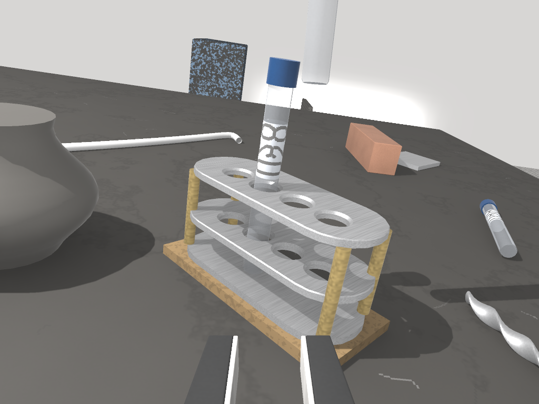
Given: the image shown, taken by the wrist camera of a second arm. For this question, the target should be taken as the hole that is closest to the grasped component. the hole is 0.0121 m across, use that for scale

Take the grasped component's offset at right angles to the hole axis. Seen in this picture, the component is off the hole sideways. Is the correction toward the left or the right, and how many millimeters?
Toward the right, 1.4 mm
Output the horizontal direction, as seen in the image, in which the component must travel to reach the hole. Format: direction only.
right
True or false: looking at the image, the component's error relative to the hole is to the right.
False
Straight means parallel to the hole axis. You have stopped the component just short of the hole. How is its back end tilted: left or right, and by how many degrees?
Left, 4.6°
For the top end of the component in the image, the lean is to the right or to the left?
left
